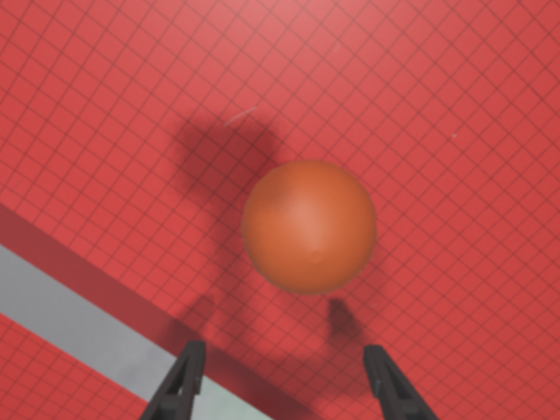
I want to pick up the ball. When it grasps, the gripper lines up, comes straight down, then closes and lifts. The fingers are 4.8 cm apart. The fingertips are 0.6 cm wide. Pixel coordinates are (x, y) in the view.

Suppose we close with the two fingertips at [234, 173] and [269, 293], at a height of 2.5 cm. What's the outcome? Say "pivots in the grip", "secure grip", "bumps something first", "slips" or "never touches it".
slips
